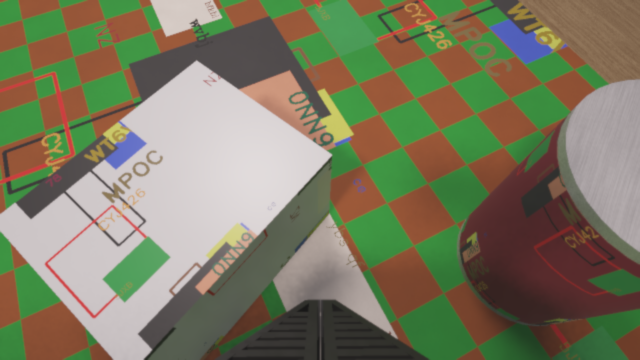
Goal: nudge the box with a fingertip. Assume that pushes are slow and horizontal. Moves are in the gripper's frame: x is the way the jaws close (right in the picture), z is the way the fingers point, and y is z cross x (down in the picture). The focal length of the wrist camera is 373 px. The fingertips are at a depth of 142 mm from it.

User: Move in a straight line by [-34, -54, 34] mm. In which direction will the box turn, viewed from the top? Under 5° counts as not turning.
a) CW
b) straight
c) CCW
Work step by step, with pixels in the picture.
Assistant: The push goes from [320, 317] to [245, 170].
In the picture, it goes mostly up.
The center of mass is at [195, 217]. Projected to the push's height, it's at [175, 193].
The push's line passes right of the center of mass.
Pushing up, right of the center of mass, turns it counterclockwise.
Answer: c
